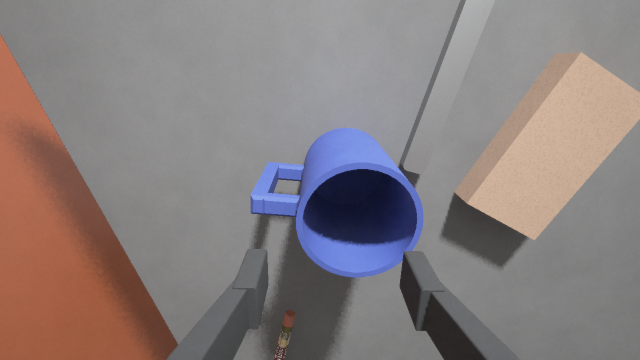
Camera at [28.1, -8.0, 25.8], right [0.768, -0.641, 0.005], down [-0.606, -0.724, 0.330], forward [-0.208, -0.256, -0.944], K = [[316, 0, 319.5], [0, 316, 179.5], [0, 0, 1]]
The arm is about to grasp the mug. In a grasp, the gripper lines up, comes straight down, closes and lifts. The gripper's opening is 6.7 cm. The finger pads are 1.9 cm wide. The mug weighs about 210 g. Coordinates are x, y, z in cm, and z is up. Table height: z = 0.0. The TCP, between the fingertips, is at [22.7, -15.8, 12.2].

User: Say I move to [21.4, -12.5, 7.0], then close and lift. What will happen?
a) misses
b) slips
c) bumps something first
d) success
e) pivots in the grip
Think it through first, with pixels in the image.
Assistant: Open fingertips: [230, 197] and [335, 199]
Their height above the table: 7.0 cm
Way in: clear.
The fingers overlap it by 3.3 cm from their tips.
Width at the pads: 3.2 cm
Once gripped, the pads press on it about 5° from head-on.
Weight: about 210 g
Center of mass: [340, 186], 3.8 cm horizontally from the middle of where it's gripped
The pads can hold that.
Answer: d

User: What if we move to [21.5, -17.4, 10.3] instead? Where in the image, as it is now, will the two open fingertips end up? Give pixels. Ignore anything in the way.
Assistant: [277, 277] and [392, 279]

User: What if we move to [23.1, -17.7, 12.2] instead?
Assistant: [299, 287] and [429, 289]
